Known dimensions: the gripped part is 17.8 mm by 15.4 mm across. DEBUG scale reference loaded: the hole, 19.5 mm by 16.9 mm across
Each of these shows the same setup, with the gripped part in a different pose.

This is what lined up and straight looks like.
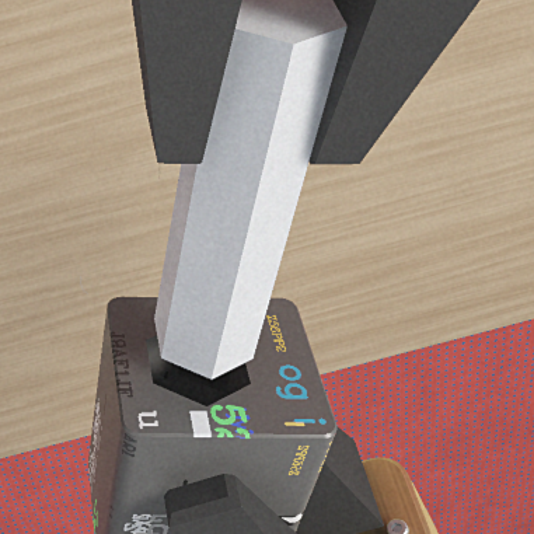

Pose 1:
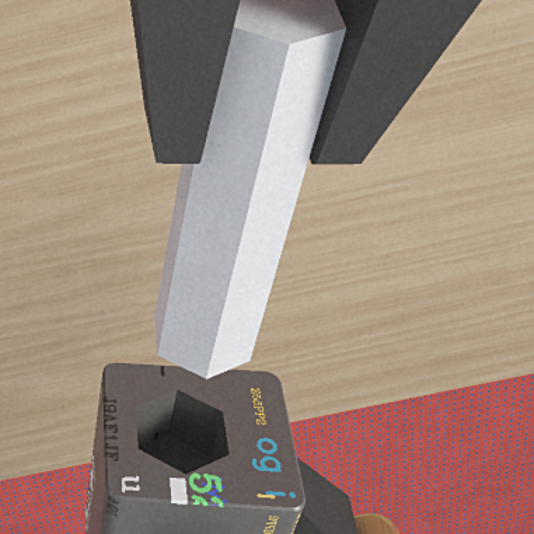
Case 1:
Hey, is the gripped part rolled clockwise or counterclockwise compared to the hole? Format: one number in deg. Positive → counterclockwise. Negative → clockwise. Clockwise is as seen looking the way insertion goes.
0.0
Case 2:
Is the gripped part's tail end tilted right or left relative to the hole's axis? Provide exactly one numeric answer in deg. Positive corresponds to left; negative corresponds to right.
-0.3
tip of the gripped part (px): (200, 337)
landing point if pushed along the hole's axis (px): (179, 431)
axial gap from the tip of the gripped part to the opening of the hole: 26.9 mm

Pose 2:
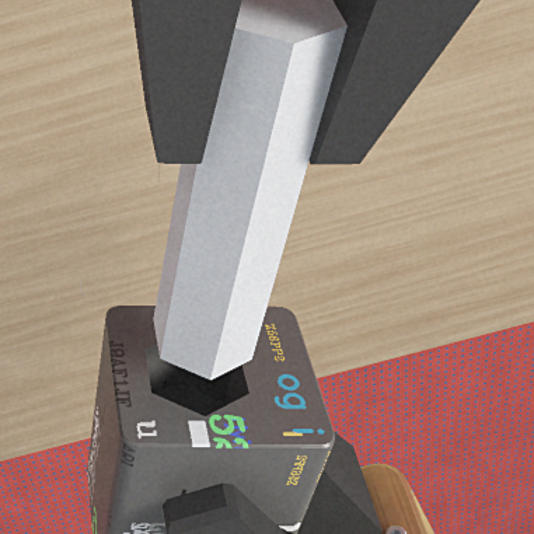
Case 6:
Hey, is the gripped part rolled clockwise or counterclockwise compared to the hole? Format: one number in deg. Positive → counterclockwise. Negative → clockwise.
0.0
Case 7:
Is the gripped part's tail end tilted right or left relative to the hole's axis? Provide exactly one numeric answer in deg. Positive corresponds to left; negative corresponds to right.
-0.1
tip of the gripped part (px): (201, 338)
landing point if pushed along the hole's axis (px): (194, 367)
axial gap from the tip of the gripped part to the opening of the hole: 7.7 mm

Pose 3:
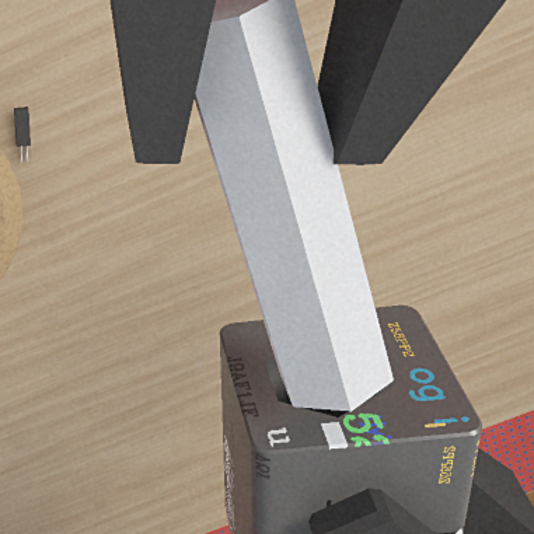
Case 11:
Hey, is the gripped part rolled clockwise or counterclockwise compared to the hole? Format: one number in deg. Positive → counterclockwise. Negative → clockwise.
0.0
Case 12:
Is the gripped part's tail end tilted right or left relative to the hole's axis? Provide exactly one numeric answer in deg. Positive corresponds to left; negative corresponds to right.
14.7
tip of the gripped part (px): (334, 377)
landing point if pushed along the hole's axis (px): (332, 413)
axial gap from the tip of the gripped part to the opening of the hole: 8.1 mm

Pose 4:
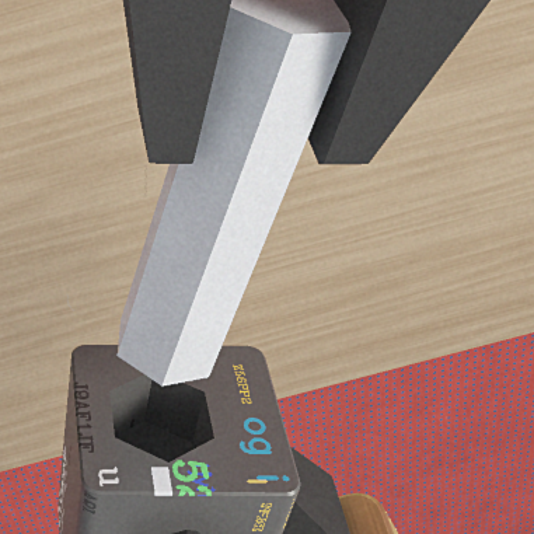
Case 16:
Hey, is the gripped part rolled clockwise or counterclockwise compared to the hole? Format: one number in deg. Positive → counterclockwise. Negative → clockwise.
-10.2
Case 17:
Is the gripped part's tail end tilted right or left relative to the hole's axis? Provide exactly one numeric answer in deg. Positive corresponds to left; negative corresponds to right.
-6.6
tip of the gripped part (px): (163, 347)
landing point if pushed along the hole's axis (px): (155, 390)
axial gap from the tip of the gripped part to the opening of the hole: 11.6 mm
